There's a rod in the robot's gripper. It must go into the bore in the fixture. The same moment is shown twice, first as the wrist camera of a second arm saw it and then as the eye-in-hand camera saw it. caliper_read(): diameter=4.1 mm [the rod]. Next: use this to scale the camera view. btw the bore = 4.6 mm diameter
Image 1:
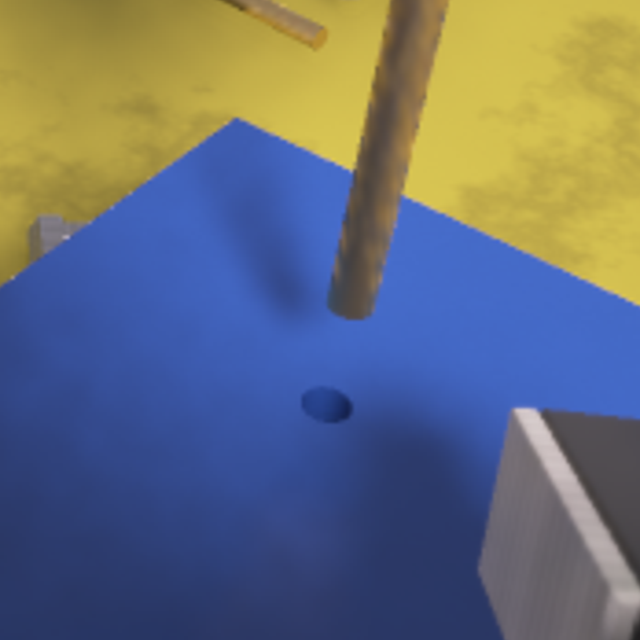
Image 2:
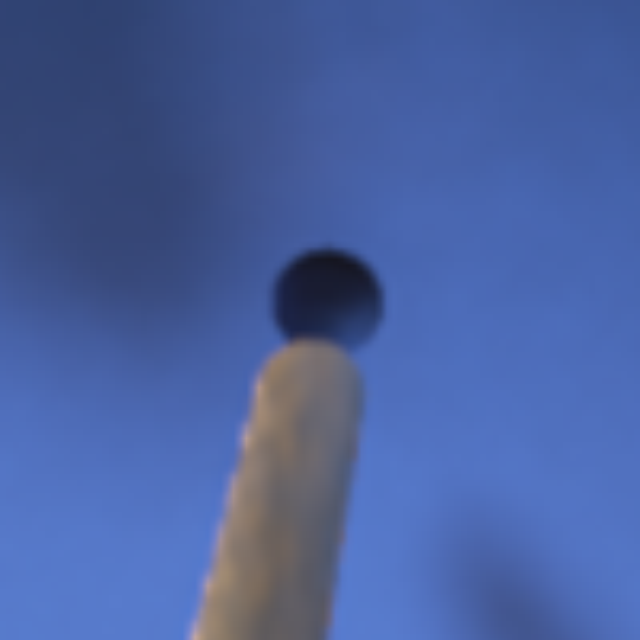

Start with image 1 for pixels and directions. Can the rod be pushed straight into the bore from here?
Not yet. Shift the rod 1 mm to the near side. Then push it straight in.
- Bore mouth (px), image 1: (326, 404)
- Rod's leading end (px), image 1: (350, 304)
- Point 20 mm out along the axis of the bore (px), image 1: (367, 225)
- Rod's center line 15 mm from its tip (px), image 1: (383, 157)
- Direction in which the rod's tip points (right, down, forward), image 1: [-0.06, 0.75, 0.66]
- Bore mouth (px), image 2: (327, 303)
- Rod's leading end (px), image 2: (311, 394)
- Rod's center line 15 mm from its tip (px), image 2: (287, 512)
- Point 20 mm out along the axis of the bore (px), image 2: (298, 442)
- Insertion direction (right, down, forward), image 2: [0.05, -0.33, 0.94]
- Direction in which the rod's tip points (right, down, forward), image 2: [0.05, -0.33, 0.94]
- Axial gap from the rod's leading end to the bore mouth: 11 mm
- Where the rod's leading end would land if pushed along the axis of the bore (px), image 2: (327, 319)
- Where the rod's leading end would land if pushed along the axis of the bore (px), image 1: (328, 400)
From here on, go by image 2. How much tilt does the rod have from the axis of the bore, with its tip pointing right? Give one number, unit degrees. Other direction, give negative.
0
